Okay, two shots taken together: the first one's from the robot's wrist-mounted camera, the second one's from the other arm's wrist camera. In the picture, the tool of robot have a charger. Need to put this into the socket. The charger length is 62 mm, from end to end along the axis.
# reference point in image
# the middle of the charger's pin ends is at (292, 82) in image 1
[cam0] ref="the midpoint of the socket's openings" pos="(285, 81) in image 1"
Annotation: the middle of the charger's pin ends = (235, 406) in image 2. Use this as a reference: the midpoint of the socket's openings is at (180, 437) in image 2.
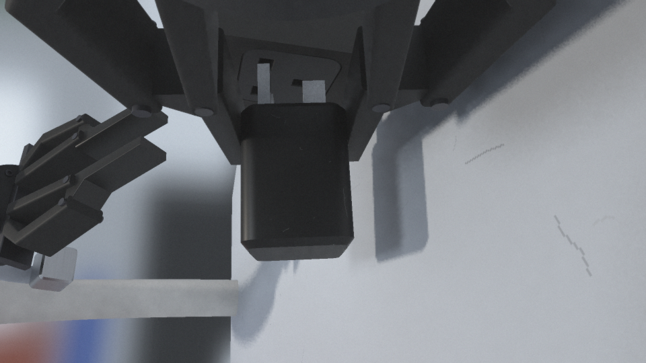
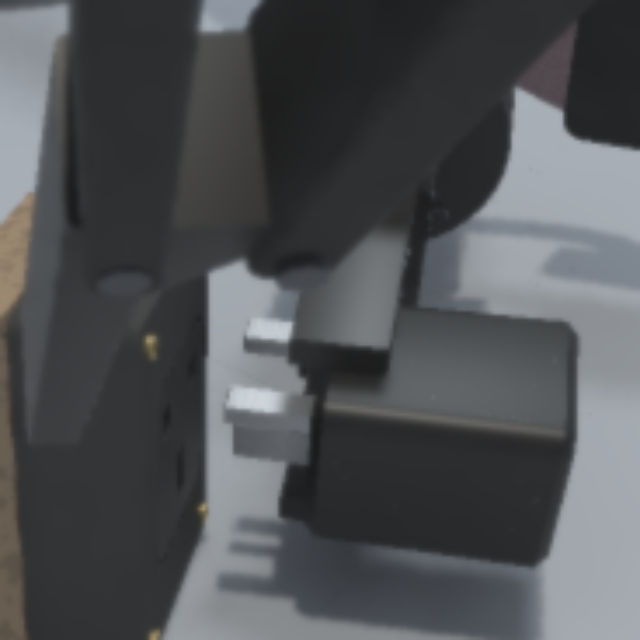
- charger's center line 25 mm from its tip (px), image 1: (294, 146)

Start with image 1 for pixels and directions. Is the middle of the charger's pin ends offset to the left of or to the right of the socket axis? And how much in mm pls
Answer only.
2.7 mm right
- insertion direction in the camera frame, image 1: [0.00, -0.96, 0.27]

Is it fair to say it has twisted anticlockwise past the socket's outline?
Yes

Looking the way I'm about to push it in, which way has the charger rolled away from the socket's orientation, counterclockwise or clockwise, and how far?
Counterclockwise, 12°.
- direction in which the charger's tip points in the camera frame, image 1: [-0.05, -0.96, 0.27]
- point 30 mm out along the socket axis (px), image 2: (338, 452)
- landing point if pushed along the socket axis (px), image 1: (293, 62)

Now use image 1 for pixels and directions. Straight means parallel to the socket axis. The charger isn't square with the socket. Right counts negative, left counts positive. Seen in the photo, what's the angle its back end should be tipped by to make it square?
3°

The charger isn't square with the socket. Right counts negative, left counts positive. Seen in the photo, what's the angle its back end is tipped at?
-3°
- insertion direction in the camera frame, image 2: [-0.95, -0.11, 0.29]
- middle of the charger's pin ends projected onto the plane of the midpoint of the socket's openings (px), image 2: (196, 402)
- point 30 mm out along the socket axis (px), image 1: (284, 152)

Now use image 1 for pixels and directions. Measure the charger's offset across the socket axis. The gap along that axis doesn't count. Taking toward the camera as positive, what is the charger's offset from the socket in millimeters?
14.5 mm

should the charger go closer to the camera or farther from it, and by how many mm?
farther from the camera, 14.5 mm

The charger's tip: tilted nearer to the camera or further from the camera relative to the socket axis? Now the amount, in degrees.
0°

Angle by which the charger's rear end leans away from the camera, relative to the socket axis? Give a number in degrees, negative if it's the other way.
0

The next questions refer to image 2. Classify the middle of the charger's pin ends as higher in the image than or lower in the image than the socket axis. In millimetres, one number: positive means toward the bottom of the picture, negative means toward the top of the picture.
-7.0

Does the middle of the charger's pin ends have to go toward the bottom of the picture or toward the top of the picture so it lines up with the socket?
down

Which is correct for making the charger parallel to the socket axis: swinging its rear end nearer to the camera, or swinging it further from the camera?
nearer
